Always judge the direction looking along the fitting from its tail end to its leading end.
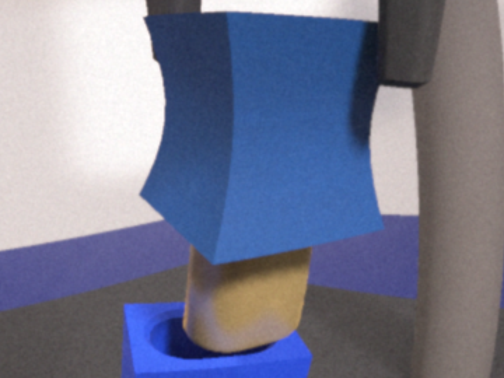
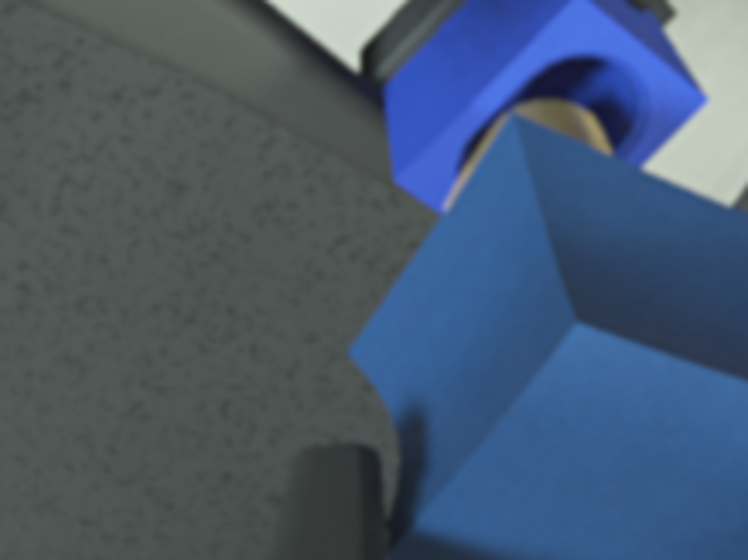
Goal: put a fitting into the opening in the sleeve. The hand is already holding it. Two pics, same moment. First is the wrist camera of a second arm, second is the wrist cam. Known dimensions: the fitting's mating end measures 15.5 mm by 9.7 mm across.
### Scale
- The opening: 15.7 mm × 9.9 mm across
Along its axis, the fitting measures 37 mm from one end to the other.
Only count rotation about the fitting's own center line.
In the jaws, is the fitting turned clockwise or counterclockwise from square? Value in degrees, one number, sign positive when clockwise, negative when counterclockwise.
27
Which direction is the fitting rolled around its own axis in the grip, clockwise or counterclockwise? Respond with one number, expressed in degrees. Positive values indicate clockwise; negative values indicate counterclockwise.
27
